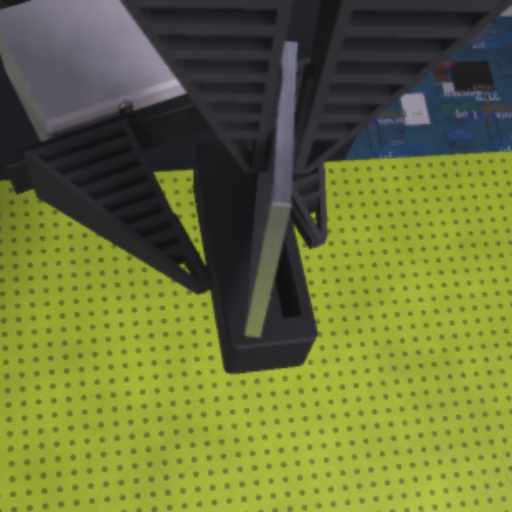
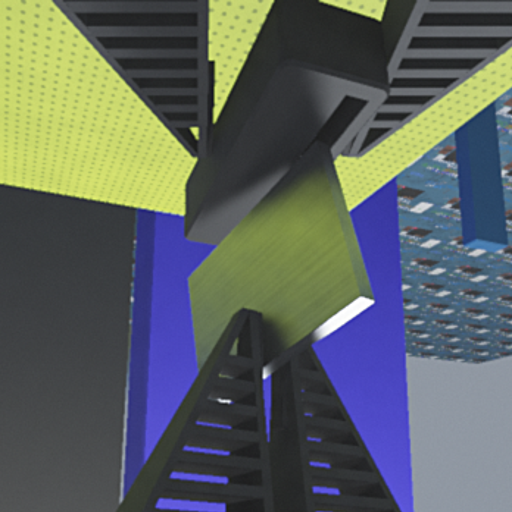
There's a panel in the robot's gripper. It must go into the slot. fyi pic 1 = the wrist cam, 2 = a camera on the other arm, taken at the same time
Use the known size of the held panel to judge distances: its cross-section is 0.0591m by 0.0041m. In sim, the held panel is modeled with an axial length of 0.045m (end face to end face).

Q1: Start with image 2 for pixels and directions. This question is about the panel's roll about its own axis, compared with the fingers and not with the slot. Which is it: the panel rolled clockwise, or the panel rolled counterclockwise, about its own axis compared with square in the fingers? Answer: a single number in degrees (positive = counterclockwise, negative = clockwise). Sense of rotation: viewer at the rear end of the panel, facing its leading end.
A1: -6

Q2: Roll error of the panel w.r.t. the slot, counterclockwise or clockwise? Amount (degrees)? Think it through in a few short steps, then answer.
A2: Across its leading end, its midline runs from (243, 217) to (255, 222)
Matched to the slot, that would run from (242, 218) to (256, 220)
So it's rolled about 15° clockwise
=> 15° clockwise

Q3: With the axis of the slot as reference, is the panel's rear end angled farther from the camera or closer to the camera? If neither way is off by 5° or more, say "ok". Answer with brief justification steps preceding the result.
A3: If it were straight, the panel would be seen about 57° from end-on
It's seen about 49° from end-on
Its rear end leans 57 - 49 = 8° closer to the camera, so its leading end points farther from the camera
=> closer

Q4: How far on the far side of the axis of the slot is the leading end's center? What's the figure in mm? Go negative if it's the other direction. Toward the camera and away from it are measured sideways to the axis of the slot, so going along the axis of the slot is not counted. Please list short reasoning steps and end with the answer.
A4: Image 2: leading end at (249, 219), slot at (293, 181)
Image 1: leading end at (258, 254), slot at (273, 227)
Let g be the gap along the axis, d the offset away from image 2's camera, and s the offset to the right in image 2
s ≈ -12.0 mm
In image 2 it looks 8.9 mm out along the axis: 0.81 g + 0.58 d + 0.03 s = 8.9
In image 1 it looks -8.1 mm out along the axis: 0.59 g - 0.54 d + 0.6 s = -8.1
Solving: g = 5.7 mm, d = 7.9 mm
=> 7.9

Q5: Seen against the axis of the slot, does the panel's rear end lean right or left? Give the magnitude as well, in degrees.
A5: 7° right

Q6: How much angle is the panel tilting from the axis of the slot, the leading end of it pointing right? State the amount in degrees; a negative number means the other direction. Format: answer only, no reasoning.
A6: -7
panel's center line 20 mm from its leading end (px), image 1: (269, 199)
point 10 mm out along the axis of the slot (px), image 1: (278, 207)
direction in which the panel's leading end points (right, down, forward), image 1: [-0.07, 0.51, 0.86]
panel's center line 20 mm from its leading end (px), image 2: (260, 279)
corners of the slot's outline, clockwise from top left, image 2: (346, 95), (368, 101), (257, 240), (241, 237)
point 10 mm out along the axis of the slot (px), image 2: (295, 214)
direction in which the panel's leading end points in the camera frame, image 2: [-0.10, -0.87, 0.48]
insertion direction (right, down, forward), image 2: [0.01, -0.94, 0.33]
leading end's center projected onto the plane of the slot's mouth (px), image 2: (249, 201)
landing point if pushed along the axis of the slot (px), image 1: (255, 265)

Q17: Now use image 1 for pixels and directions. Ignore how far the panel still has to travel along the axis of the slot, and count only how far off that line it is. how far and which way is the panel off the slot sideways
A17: 2.5 mm left
